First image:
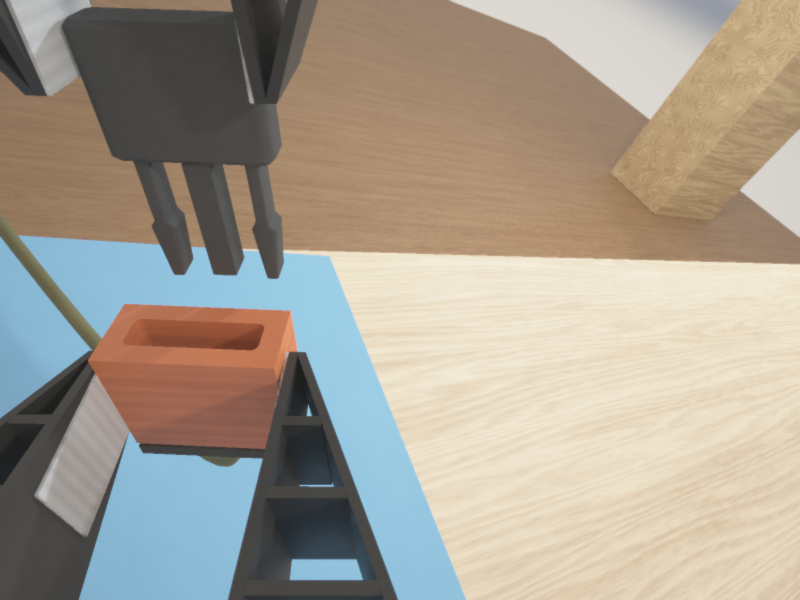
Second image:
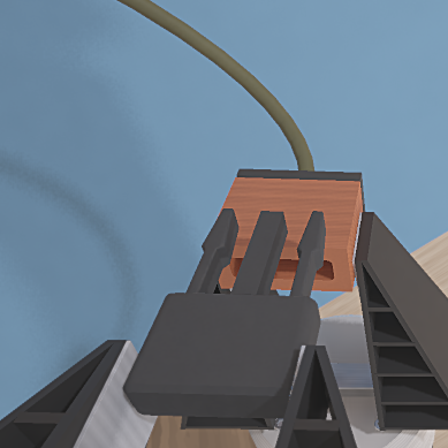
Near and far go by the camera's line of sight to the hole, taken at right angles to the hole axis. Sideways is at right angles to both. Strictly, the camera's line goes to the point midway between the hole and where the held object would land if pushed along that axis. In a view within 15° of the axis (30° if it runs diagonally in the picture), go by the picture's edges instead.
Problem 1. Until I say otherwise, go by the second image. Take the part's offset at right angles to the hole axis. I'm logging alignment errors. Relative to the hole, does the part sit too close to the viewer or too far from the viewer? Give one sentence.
It sits too close to the viewer.
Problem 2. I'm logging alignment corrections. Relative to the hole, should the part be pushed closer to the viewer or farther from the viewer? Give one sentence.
It should be pushed farther from the viewer.
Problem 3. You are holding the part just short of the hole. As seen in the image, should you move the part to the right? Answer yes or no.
Yes
